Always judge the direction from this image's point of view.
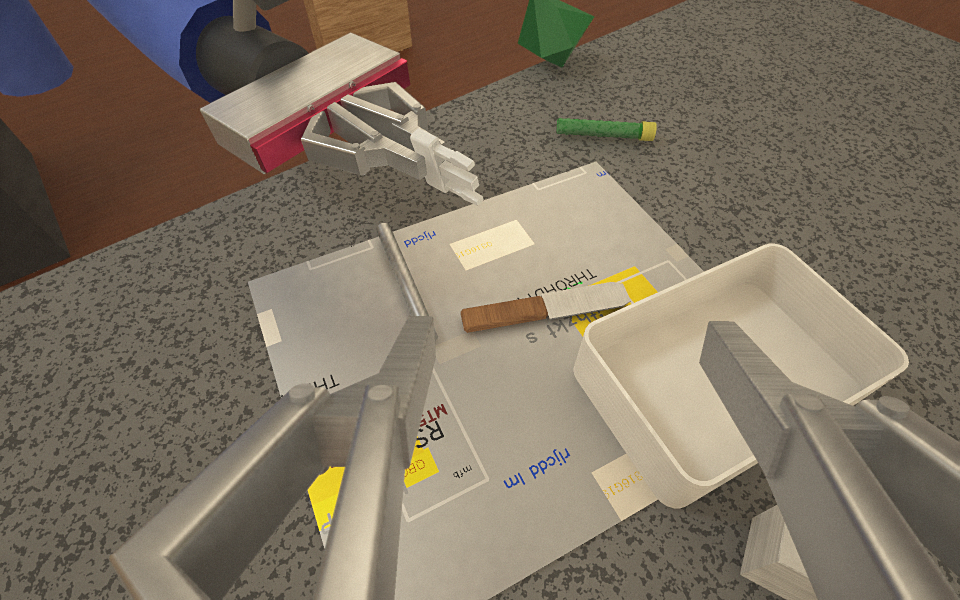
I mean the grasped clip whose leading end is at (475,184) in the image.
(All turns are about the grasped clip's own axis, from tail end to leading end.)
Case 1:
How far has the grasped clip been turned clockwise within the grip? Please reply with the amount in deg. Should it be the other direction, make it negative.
-12
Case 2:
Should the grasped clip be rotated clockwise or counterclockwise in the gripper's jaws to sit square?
Clockwise
